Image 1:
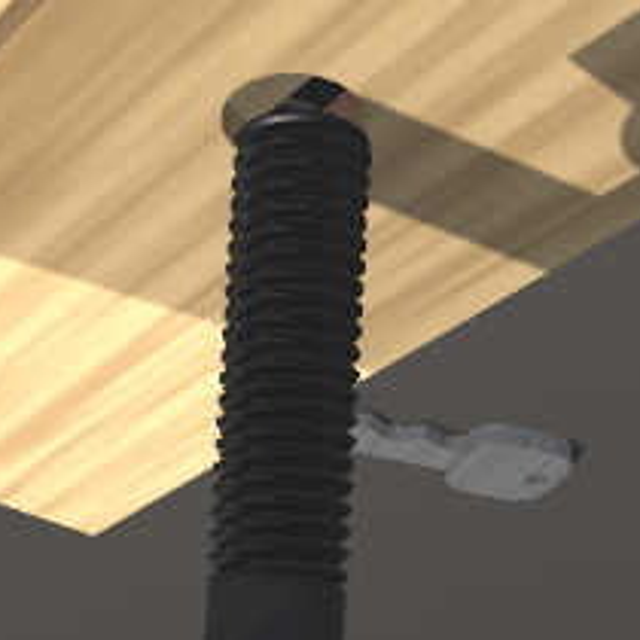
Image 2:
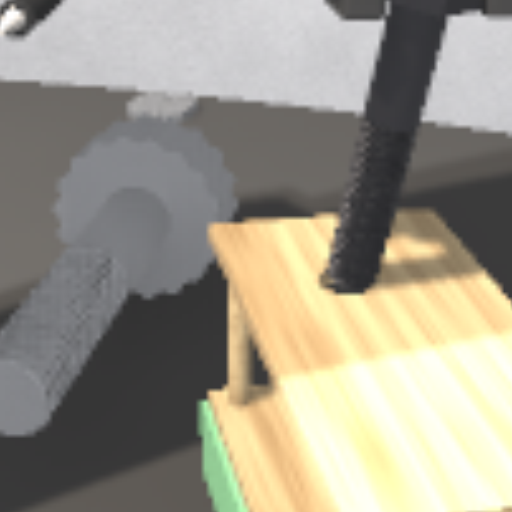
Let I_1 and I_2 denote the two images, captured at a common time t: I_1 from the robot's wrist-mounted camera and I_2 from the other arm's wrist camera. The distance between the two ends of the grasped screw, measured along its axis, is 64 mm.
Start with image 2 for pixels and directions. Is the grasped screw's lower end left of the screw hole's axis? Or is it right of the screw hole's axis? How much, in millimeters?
Right, 0.8 mm

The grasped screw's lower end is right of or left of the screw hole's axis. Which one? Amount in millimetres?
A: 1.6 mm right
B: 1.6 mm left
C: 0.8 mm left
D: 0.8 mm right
D

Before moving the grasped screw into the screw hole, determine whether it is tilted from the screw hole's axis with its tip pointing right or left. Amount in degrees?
Left, 9°

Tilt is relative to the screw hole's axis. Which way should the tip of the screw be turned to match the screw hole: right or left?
Right

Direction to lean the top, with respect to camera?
Away from the camera.

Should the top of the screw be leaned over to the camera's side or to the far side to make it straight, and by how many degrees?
To the far side, 7 degrees.

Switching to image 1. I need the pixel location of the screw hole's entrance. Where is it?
(294, 122)

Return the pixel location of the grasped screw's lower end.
(303, 139)

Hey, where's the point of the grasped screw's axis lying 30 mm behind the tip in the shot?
(279, 549)

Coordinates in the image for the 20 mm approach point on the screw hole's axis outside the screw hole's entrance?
(283, 368)

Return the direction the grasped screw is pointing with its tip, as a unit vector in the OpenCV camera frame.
[0.06, -0.99, 0.14]

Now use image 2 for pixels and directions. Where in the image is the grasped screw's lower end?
(351, 275)

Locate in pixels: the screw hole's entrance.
(346, 281)

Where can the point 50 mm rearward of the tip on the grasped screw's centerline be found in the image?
(415, 26)

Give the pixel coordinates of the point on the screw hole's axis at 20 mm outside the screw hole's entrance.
(353, 179)

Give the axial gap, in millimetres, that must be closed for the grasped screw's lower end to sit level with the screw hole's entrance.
1.0 mm

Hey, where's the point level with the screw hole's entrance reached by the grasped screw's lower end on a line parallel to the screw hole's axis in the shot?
(351, 280)

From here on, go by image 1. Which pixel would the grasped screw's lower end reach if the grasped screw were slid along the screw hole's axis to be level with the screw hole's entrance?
(303, 127)

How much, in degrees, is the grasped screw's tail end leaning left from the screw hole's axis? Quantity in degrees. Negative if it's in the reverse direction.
1
